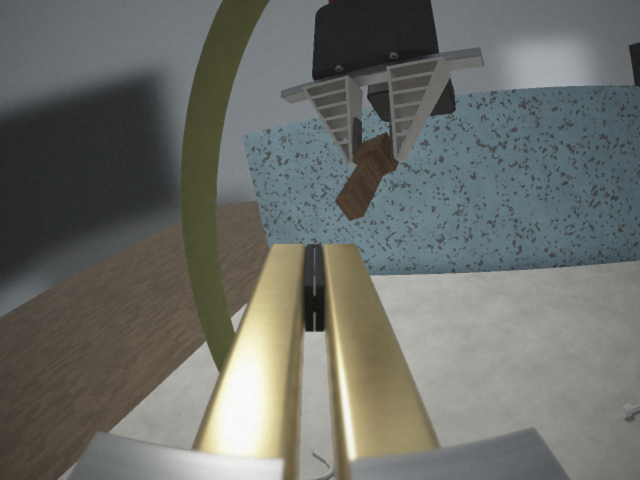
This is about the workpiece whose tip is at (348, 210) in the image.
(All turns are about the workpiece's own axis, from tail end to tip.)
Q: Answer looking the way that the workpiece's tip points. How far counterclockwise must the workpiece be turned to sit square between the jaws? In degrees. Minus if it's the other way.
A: 16
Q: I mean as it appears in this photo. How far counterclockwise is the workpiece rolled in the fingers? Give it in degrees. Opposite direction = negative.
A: 16
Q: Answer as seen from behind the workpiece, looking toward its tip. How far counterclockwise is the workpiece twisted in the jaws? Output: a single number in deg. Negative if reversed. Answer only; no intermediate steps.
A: -16
